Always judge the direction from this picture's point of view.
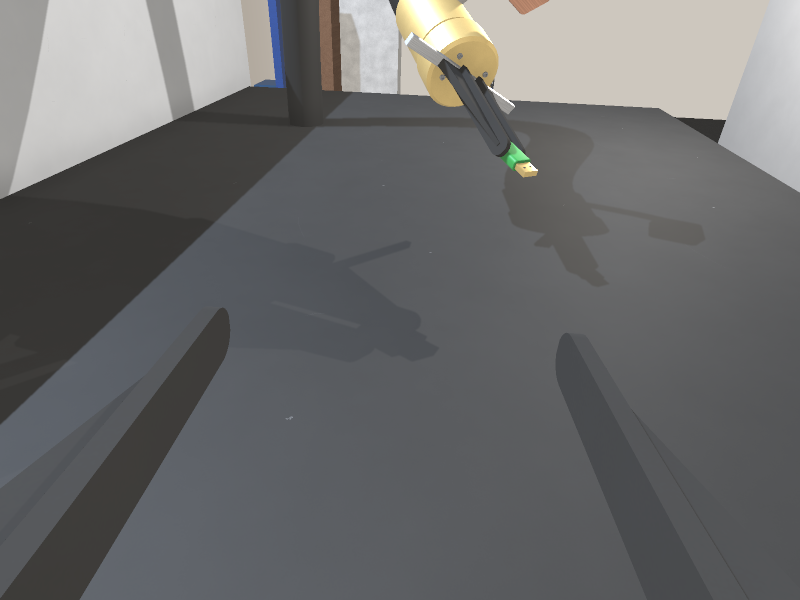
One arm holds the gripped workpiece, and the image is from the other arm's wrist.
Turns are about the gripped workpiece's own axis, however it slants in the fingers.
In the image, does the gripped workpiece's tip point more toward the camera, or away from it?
Toward
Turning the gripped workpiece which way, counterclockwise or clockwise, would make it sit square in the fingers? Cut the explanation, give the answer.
Clockwise
